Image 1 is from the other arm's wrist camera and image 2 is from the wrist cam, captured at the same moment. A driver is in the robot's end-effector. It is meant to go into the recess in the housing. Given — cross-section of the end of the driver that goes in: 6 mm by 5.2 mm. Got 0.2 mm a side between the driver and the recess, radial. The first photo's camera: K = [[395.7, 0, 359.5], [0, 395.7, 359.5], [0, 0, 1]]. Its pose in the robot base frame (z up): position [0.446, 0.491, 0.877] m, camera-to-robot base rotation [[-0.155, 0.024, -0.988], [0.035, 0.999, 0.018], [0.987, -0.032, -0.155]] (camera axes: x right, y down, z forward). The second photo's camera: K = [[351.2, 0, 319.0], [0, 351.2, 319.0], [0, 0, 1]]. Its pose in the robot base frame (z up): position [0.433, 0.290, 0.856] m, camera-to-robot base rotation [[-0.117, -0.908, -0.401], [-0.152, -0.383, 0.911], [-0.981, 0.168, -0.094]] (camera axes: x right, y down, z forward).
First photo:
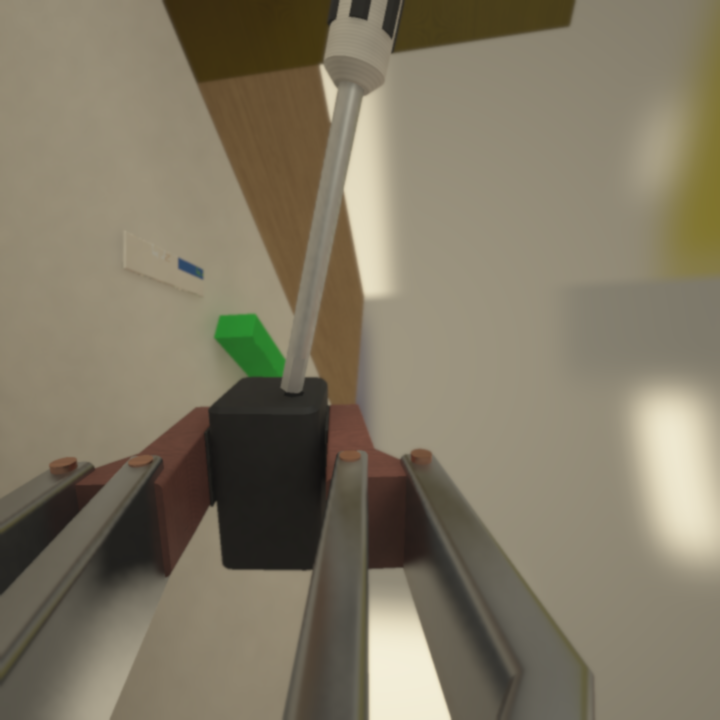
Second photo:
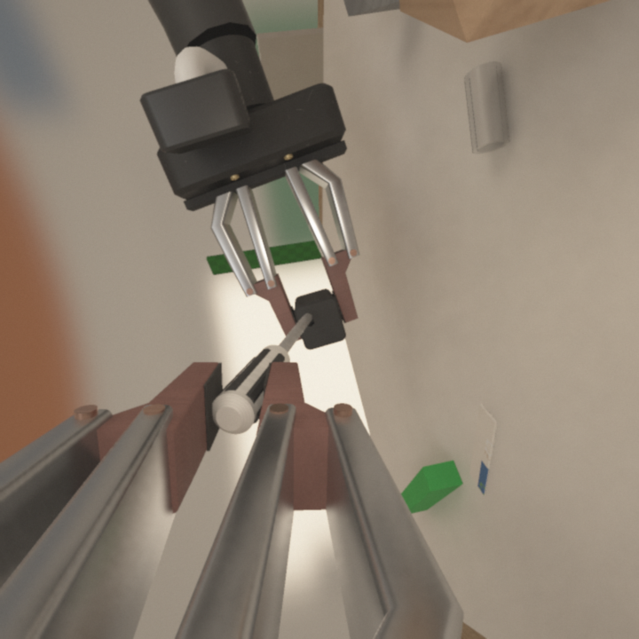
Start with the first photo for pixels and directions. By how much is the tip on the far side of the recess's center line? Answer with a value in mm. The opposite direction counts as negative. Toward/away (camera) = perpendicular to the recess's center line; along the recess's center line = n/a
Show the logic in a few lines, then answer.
The first photo: tip at (291, 390), recess at (293, 393)
The second photo: tip at (308, 317), recess at (309, 322)
Let g be the gap along the axis, d the offset away from the first photo's camera, and s the offset to the right in the first photo
s ≈ -0.7 mm
In the first photo it looks 1.0 mm out along the axis: 0.95 g + 0.31 d = 1.0
In the second photo it looks -3.5 mm out along the axis: 0.21 g + 0.92 d + 0.32 s = -3.5
Solving: g = 2.4 mm, d = -4.1 mm
Answer: -4.1
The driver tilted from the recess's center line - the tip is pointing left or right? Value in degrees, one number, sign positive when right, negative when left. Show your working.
Tip at (291, 390)
50 mm back along its center line: (329, 199)
If it were straight, that would be at (283, 194)
The difference has a component of 45.1 px right
At about 4.15 px/mm, that's 45.1 / 4.15 = 10.9 mm
Its back end leans asin(10.9 / 50) = 13° that way, so its tip points left
Answer: -13
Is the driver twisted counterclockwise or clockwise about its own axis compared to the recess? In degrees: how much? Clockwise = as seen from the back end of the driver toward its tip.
Clockwise, 13°
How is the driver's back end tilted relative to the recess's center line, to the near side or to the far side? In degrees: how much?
Near side, 3°
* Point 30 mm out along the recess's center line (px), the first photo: (289, 286)
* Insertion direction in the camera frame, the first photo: [0.00, 0.97, 0.23]
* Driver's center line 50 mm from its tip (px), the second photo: (289, 340)
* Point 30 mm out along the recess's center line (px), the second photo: (311, 333)
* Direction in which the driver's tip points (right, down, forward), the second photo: [0.16, -0.25, 0.95]
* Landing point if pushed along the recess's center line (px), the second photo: (308, 316)
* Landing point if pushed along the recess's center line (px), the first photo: (291, 398)
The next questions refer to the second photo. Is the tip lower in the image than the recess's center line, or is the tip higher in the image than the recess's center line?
Higher
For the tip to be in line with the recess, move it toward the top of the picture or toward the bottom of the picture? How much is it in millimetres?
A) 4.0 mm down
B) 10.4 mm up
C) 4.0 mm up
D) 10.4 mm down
A
